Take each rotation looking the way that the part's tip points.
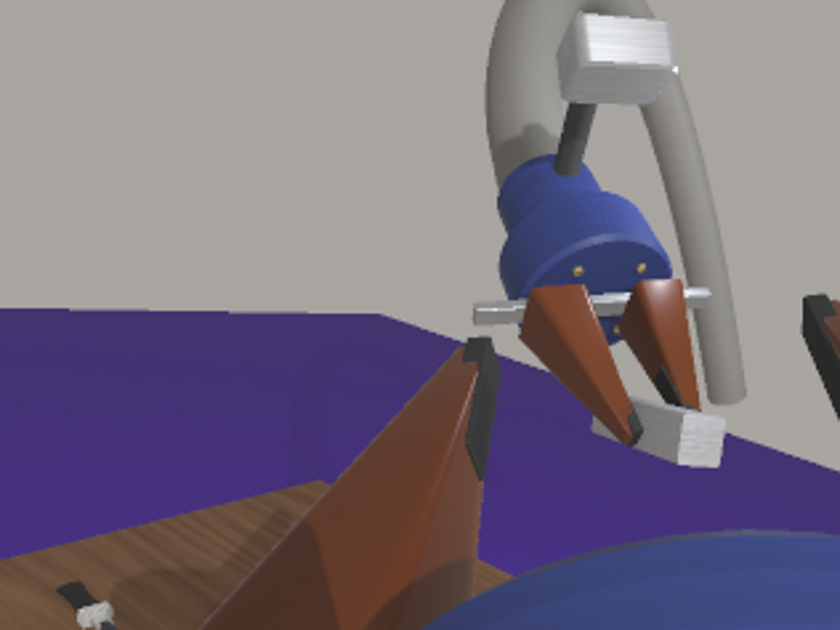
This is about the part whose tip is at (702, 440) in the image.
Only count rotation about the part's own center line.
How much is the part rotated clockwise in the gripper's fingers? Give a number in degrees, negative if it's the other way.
-14
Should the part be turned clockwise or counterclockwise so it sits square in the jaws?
clockwise
